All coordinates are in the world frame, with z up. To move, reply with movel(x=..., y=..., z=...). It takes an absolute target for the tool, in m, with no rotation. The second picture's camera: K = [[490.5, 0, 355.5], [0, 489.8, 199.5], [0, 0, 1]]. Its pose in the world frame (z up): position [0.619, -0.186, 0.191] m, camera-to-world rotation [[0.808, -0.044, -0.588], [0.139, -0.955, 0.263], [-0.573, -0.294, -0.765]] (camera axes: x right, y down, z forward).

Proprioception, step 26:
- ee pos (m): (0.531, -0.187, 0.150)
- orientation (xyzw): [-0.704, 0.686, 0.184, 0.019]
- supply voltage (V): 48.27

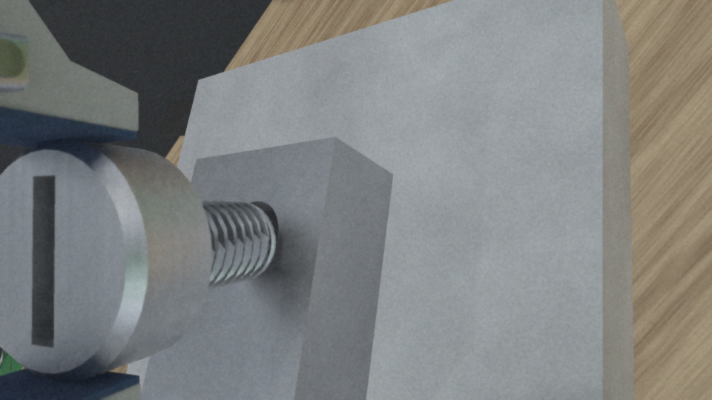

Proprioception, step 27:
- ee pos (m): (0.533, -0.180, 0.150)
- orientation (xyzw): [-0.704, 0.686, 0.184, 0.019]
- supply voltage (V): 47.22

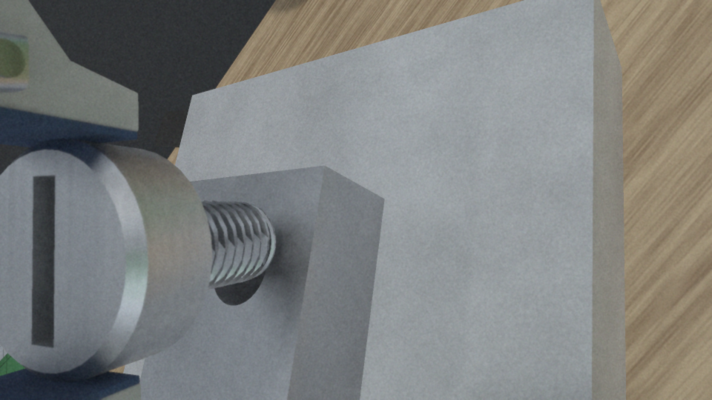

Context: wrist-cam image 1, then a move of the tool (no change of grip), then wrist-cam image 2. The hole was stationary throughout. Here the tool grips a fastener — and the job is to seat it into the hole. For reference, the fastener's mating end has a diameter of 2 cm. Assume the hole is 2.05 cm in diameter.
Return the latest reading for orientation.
[-0.704, 0.686, 0.184, 0.019]
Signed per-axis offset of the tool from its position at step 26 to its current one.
(0.002, 0.007, 0.000)
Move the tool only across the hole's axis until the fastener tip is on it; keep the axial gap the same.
movel(x=0.527, y=-0.186, z=0.150)
